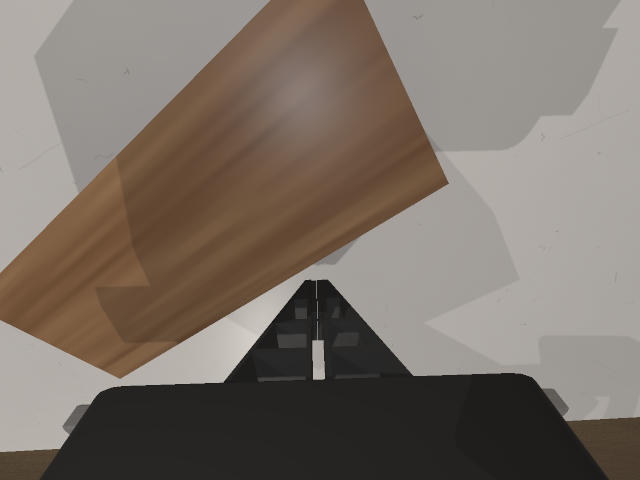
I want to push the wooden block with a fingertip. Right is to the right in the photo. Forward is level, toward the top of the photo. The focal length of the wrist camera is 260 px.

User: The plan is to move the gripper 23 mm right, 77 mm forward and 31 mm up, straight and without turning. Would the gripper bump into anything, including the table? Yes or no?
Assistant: Yes
